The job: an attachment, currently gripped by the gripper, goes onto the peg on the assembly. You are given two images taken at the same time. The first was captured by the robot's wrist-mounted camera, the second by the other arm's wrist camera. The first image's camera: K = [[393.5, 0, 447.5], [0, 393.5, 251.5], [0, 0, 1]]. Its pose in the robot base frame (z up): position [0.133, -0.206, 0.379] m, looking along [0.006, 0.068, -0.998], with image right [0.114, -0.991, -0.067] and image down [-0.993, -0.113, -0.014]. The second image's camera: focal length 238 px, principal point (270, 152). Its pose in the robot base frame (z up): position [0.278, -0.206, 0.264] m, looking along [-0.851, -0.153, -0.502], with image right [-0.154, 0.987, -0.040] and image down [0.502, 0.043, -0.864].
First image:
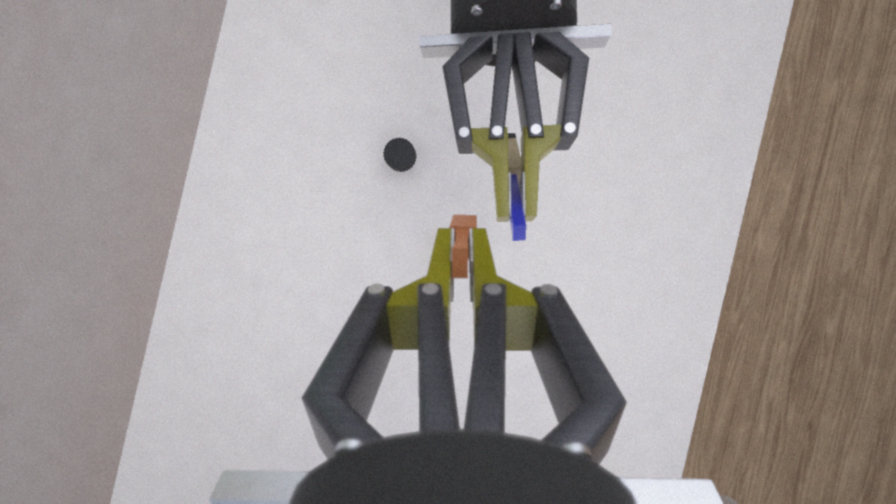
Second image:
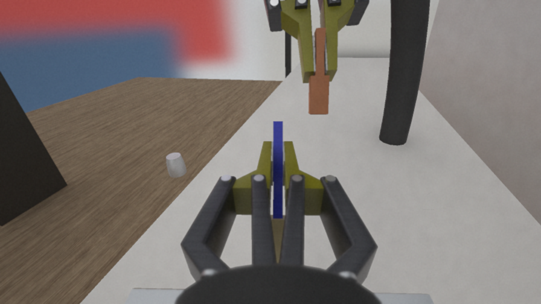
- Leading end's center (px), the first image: (464, 228)
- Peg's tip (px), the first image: (519, 233)
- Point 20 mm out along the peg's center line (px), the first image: (523, 259)
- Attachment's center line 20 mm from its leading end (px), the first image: (462, 241)
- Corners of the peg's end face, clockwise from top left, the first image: (513, 225), (526, 225), (525, 240), (512, 240)
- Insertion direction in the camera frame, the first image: [0.07, -0.55, 0.83]
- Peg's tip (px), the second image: (277, 122)
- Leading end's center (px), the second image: (317, 113)
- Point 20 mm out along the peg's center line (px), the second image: (278, 90)
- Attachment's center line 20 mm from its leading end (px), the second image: (318, 78)
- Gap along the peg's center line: 4 mm
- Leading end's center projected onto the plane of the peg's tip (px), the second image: (317, 120)
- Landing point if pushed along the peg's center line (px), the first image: (464, 224)
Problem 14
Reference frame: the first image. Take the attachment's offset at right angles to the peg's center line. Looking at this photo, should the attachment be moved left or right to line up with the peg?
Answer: It should be moved right.
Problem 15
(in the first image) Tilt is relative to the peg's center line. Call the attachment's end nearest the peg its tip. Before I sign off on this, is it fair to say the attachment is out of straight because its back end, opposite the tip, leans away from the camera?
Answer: No
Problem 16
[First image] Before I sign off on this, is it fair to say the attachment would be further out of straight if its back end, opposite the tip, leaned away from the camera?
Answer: No
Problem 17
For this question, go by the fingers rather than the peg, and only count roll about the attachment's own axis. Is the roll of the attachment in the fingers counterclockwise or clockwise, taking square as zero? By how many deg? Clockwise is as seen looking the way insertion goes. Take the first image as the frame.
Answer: Clockwise, 0.6°
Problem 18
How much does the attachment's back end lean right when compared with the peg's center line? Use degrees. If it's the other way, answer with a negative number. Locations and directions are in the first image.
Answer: 1.3
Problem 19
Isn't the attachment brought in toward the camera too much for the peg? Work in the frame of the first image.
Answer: Yes
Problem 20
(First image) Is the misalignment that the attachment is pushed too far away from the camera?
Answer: No
